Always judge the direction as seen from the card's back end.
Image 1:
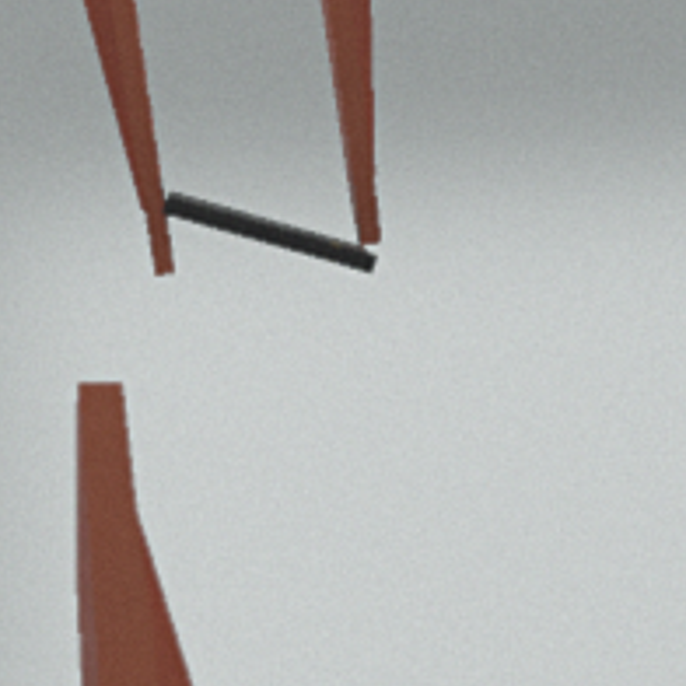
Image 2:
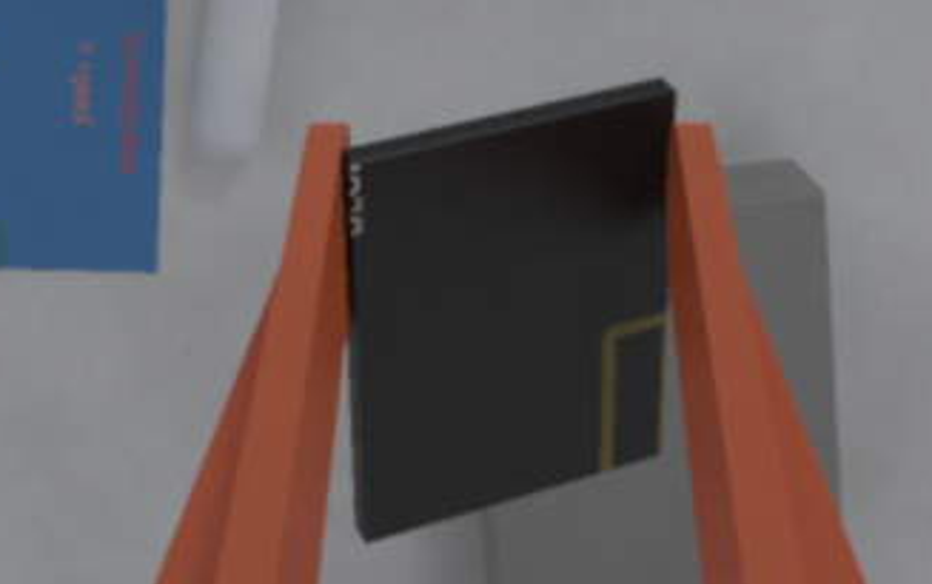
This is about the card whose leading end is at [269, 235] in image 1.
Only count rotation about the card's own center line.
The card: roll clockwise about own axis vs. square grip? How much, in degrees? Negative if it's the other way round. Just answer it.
-25

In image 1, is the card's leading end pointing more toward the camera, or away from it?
toward

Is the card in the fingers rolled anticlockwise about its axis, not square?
yes
